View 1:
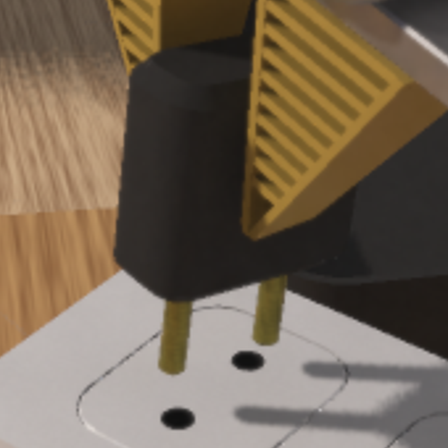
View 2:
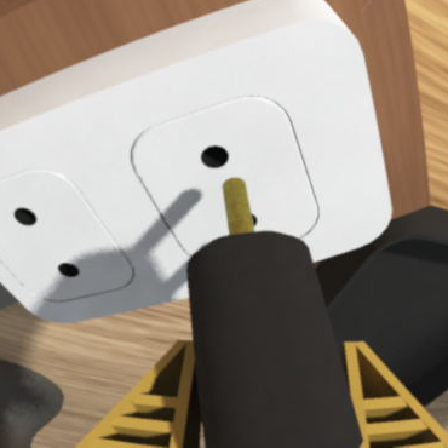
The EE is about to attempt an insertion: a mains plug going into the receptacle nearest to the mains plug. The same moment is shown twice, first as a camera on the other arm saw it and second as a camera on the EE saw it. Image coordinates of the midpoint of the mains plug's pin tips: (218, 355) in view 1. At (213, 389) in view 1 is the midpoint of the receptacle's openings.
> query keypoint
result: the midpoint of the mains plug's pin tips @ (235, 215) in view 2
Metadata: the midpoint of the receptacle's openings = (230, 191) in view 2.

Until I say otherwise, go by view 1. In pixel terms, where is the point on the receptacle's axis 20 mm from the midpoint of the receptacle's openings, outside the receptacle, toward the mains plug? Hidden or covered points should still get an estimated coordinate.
(216, 290)
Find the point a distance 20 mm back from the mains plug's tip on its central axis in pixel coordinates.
(232, 246)
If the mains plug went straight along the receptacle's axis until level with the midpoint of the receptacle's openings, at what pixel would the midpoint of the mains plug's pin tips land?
(218, 385)
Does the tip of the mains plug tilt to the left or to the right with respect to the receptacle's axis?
Left
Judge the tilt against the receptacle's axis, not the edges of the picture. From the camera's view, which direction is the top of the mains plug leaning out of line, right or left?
Right
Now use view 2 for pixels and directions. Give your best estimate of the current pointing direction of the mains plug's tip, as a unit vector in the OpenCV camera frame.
[-0.17, -0.63, 0.76]
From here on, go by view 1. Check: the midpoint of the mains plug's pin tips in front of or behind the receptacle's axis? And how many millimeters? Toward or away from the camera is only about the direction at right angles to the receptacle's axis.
1.0 mm behind
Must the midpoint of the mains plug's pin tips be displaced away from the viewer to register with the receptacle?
No
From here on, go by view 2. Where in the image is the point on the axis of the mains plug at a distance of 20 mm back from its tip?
(250, 303)
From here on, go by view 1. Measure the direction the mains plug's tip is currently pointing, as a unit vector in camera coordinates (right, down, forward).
[-0.07, 0.86, 0.50]
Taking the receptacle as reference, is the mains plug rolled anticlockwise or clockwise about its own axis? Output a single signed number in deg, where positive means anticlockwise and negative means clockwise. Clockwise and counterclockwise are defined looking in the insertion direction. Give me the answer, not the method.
-16
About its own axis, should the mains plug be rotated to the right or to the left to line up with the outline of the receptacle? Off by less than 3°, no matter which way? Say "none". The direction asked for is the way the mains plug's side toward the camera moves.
Right
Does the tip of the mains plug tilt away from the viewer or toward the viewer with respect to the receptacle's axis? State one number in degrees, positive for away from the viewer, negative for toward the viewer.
-7
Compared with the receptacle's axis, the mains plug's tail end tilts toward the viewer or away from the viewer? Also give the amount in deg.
7° away
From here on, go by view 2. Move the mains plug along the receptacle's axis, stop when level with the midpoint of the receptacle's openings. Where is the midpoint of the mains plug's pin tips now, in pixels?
(232, 195)
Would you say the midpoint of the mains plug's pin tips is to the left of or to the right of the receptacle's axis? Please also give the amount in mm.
0.3 mm right
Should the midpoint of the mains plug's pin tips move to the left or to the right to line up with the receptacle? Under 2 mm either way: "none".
none
